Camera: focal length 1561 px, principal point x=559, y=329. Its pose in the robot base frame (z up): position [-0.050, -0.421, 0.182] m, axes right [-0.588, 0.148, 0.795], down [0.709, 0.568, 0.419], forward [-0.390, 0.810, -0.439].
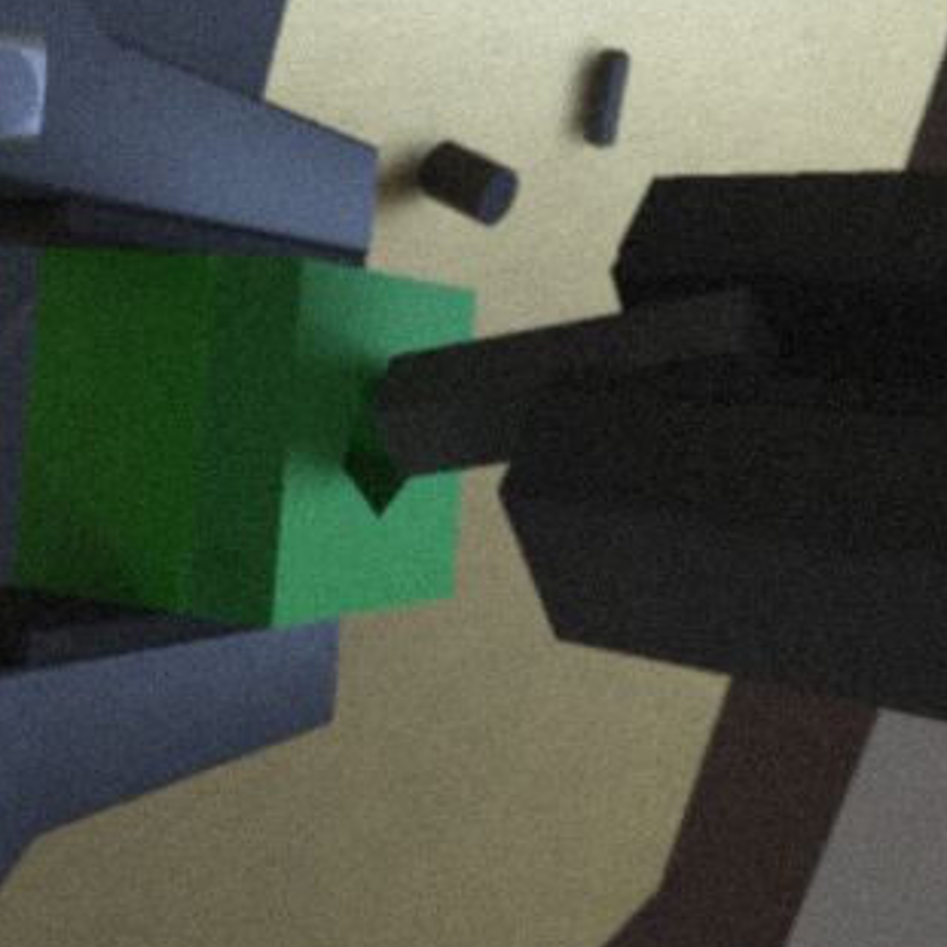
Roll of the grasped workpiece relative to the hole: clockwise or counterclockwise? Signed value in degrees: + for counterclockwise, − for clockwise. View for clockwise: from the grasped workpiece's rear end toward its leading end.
-21
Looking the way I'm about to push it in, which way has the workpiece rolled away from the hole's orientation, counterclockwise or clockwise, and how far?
Clockwise, 21°.
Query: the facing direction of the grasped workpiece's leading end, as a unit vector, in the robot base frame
[0.49, 0.29, -0.82]
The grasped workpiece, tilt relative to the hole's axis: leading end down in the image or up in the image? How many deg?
13° down
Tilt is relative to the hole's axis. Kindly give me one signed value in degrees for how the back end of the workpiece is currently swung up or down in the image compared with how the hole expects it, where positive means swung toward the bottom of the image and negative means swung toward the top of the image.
-13°
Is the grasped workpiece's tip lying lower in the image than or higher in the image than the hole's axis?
Higher
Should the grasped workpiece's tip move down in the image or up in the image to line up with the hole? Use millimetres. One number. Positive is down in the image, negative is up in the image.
+1.9
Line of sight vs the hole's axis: 58°
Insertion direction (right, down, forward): [-0.90, -0.05, 0.44]
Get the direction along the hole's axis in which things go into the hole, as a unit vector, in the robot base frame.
[0.32, 0.19, -0.93]
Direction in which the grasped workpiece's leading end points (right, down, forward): [-0.90, 0.17, 0.40]
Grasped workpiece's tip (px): x=405, y=418
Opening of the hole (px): x=384, y=442
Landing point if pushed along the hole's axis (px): x=386, y=416
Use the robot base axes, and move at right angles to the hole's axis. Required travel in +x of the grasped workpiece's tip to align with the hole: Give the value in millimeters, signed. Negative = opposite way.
+1.4
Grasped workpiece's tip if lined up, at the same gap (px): x=403, y=444
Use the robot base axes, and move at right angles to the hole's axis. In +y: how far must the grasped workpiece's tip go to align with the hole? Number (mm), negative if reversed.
+1.0
